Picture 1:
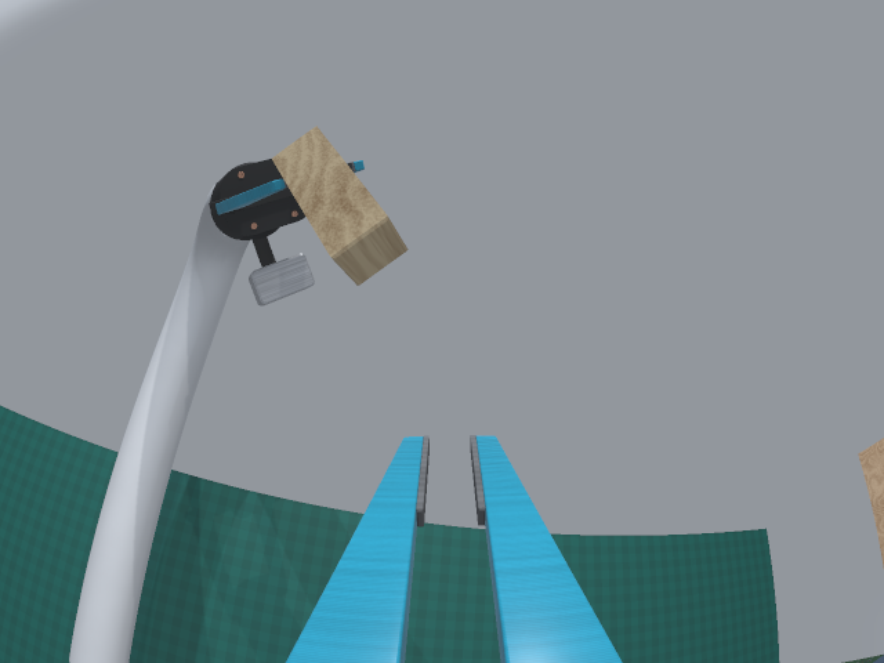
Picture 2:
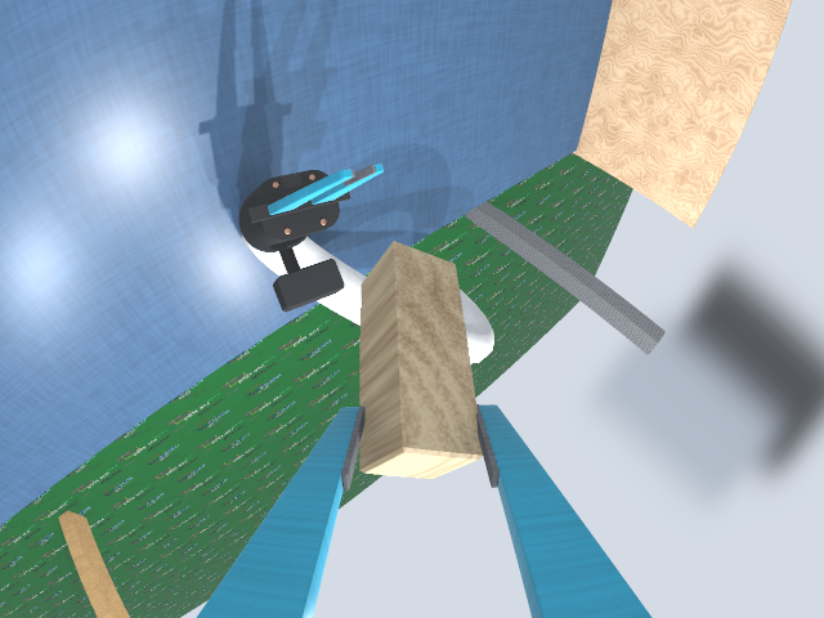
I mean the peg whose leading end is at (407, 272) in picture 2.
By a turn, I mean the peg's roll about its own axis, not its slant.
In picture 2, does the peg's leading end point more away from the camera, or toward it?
away

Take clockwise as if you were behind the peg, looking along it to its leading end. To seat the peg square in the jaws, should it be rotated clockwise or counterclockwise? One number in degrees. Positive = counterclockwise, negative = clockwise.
32

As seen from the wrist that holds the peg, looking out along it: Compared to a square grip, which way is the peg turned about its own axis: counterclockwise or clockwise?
clockwise
